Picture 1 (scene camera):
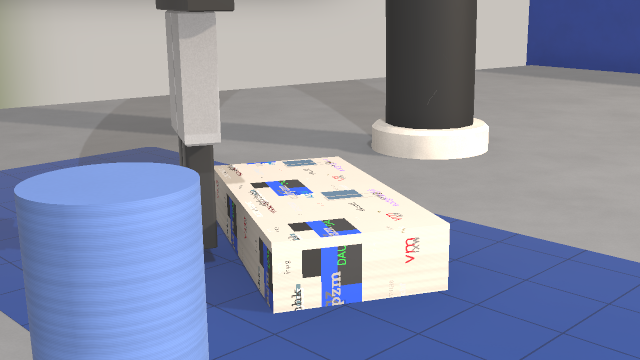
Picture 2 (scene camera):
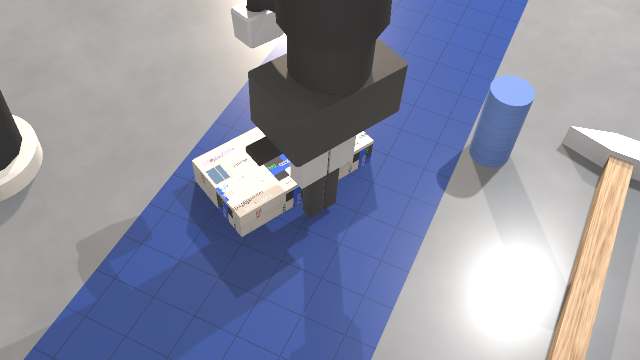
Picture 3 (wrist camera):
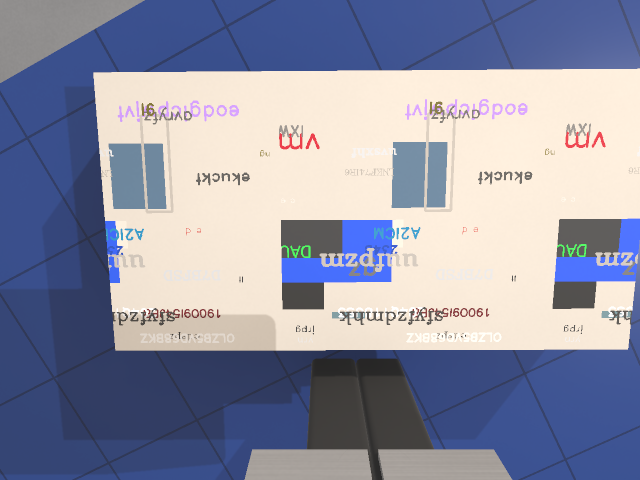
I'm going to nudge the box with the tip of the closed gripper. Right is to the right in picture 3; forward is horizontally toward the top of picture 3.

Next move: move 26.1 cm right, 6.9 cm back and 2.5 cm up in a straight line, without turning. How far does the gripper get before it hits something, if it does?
About 12.9 cm
